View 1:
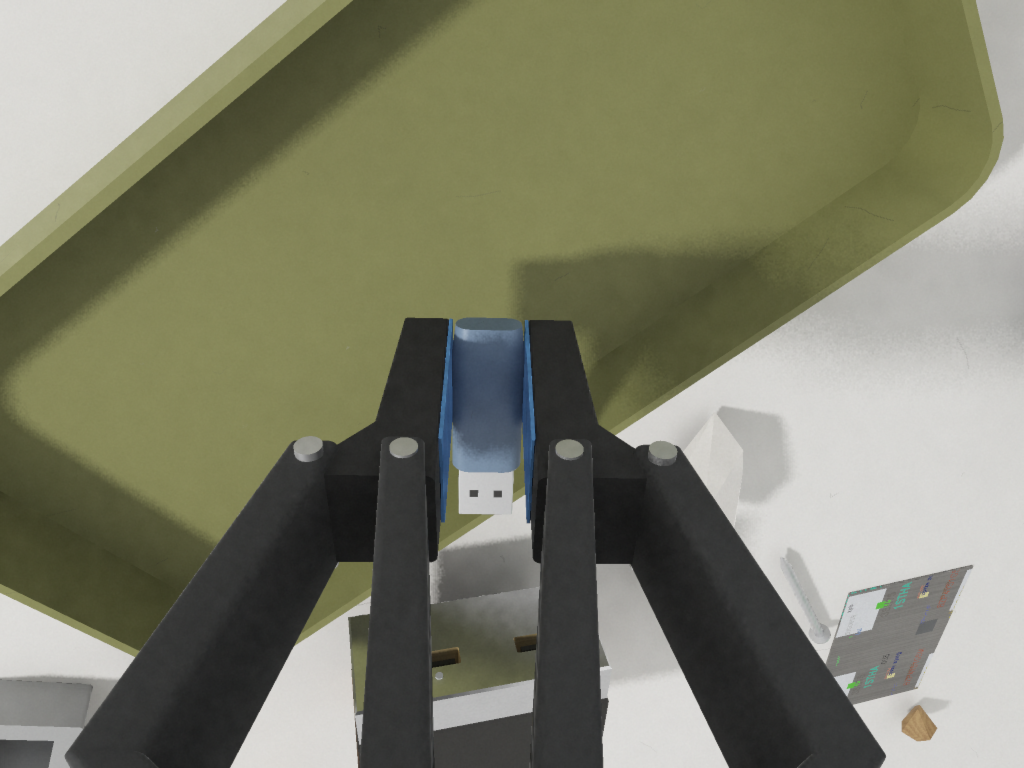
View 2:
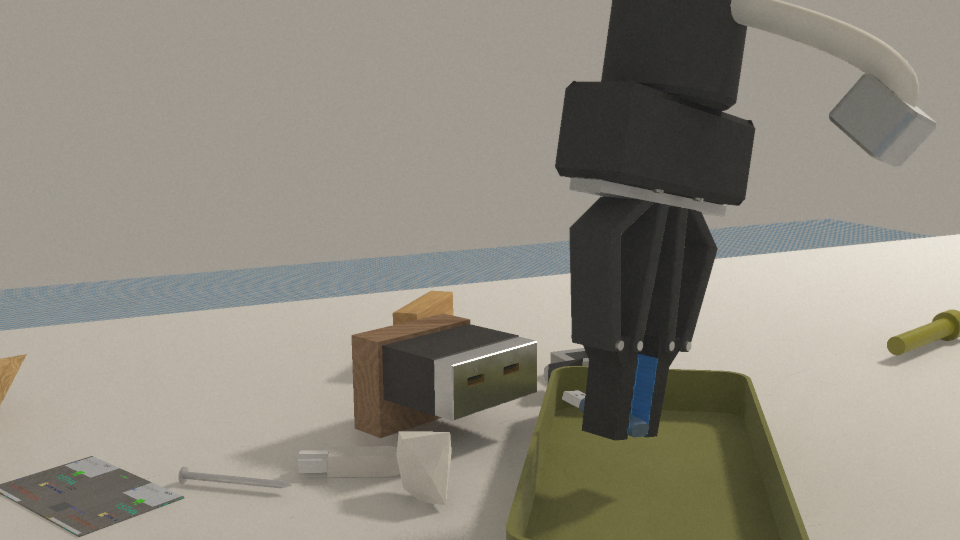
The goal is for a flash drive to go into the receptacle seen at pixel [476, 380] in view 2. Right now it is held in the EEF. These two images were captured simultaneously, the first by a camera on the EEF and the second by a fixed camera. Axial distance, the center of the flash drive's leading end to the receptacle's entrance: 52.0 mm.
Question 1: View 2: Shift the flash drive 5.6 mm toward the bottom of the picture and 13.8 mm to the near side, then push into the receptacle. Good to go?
Not yet. Tilt the flash drive's back end 9.4 degrees toward the top of the picture, pivoting on its tip. Turn it 11.7 degrees counterclockwise, as seen from its back end. Then make that move, and guide it straight in.

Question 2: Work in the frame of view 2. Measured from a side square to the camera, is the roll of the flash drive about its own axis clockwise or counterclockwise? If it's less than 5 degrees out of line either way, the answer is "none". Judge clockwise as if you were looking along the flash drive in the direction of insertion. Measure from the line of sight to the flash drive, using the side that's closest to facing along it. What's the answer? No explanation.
Counterclockwise
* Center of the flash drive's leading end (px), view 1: (485, 509)
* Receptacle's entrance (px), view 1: (538, 641)
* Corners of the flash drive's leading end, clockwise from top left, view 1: (459, 503), (511, 503), (512, 515), (458, 514)
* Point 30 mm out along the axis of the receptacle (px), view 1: (544, 565)
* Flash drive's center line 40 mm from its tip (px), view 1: (488, 347)
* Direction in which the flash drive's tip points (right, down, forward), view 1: [-0.03, 0.89, 0.45]
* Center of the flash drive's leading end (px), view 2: (570, 394)
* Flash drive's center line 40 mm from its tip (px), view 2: (632, 426)
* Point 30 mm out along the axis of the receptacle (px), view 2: (517, 391)
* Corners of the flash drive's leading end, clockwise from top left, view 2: (563, 390), (578, 390), (576, 398), (561, 399)
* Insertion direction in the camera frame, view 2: [-0.71, -0.13, 0.69]
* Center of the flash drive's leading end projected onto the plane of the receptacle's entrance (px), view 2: (495, 374)
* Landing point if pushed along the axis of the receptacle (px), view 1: (483, 649)
